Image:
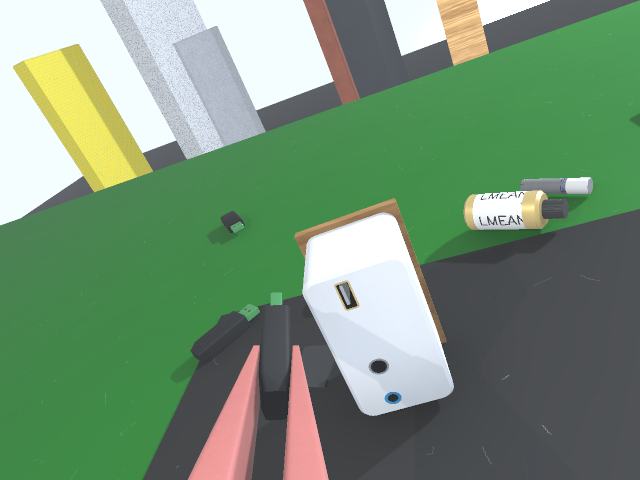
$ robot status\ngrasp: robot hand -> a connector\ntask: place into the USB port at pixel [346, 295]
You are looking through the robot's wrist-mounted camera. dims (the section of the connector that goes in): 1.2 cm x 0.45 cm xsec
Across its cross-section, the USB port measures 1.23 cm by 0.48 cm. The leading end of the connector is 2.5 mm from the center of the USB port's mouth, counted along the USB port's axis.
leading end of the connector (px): x=276, y=304
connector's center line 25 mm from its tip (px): x=276, y=346
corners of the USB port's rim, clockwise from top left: x=335, y=285, x=347, y=281, x=357, y=305, x=346, y=309
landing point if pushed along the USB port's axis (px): x=277, y=301

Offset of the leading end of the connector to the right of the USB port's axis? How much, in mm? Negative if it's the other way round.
-27.8

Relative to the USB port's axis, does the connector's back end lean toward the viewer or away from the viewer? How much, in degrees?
0°

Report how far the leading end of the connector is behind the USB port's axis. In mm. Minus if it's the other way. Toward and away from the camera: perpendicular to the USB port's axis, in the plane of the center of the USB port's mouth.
4.5

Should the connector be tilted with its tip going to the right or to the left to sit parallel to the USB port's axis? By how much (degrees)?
right, 5°

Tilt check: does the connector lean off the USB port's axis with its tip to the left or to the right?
left

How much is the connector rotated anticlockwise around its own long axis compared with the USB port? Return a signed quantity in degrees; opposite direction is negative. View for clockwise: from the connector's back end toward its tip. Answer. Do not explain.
-22

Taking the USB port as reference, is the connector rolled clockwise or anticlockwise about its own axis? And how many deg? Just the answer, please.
clockwise, 22°
